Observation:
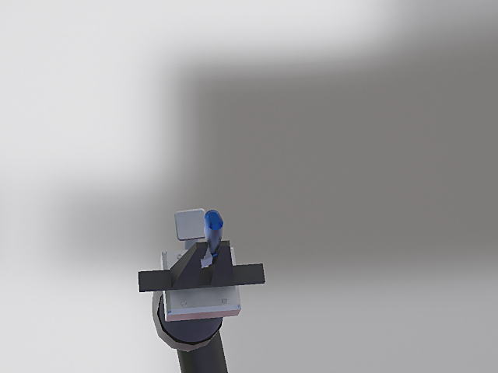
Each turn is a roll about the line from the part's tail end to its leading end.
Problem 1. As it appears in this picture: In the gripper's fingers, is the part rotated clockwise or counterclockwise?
counterclockwise
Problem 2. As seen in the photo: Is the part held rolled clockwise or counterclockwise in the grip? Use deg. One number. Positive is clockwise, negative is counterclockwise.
-20
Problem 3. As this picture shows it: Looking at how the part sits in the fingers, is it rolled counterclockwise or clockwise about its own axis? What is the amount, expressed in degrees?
20° counterclockwise
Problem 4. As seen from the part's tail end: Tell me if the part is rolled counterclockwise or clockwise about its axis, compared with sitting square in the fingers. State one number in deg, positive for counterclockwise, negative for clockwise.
-20
